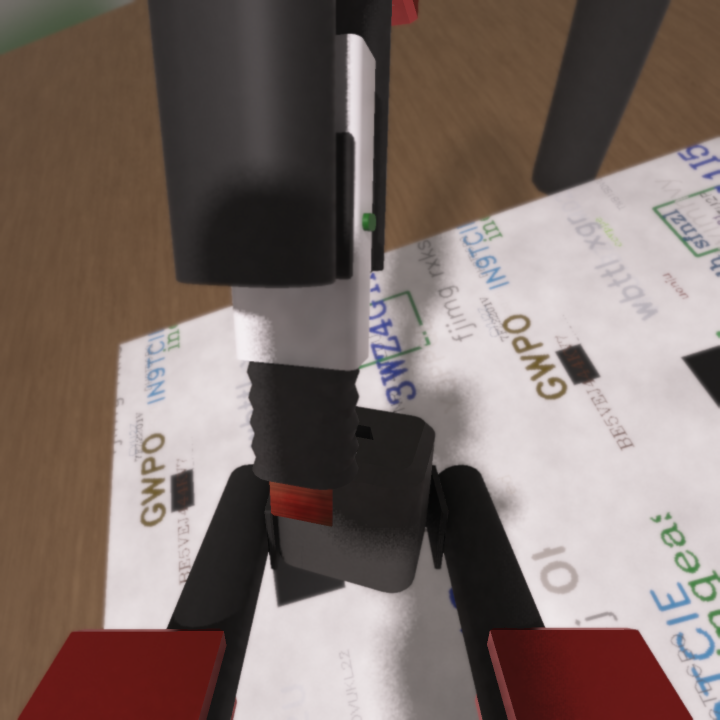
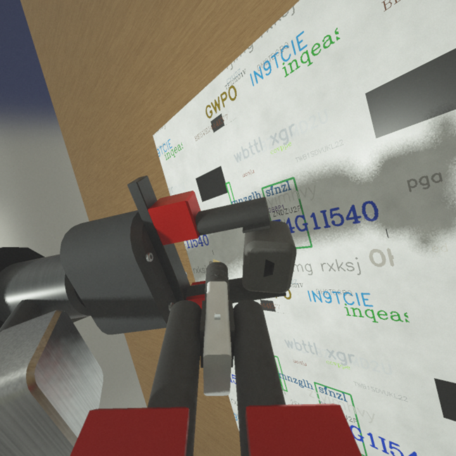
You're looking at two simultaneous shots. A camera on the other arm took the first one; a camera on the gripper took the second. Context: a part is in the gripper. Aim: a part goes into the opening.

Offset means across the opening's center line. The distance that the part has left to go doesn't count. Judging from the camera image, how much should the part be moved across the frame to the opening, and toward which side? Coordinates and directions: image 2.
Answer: 25.7 mm toward the right

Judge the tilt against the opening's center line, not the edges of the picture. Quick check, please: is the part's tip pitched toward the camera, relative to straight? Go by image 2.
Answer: No

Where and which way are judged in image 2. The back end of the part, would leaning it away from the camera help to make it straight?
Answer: Yes

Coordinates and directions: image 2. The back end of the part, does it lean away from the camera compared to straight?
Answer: No

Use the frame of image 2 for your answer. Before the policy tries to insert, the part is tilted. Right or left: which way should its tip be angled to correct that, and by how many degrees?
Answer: Right, 6 degrees

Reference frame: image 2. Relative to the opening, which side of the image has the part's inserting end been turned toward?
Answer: Left
